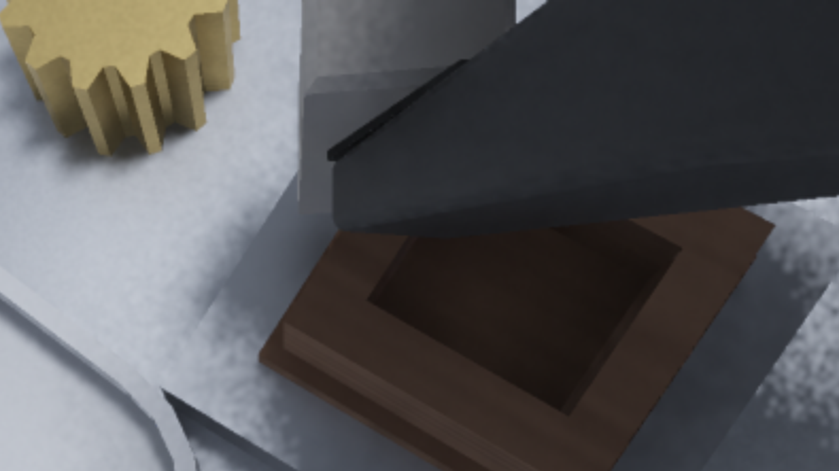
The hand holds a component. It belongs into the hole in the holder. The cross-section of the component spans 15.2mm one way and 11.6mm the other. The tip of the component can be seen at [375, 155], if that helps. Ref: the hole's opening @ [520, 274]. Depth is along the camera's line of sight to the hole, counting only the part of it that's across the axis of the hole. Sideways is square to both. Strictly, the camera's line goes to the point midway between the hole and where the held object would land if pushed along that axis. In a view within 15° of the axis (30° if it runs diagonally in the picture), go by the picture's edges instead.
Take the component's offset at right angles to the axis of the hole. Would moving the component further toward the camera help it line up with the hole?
Yes
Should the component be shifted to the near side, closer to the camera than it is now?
Yes
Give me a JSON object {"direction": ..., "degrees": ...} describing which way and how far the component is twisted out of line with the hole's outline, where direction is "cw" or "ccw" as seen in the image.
{"direction": "ccw", "degrees": 33}
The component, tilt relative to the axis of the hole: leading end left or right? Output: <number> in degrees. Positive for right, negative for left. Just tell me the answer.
-1
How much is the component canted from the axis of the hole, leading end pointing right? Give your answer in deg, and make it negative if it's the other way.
-1
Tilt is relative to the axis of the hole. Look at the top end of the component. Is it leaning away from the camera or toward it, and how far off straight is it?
Toward the camera, 2 degrees
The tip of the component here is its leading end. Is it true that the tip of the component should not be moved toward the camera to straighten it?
No
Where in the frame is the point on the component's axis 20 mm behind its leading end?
[392, 78]
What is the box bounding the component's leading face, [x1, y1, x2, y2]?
[307, 101, 445, 207]
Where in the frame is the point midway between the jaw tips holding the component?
[388, 89]
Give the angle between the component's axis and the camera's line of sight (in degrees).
18
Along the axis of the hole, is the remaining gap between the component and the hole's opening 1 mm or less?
yes
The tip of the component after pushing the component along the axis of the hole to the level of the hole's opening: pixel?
[375, 156]
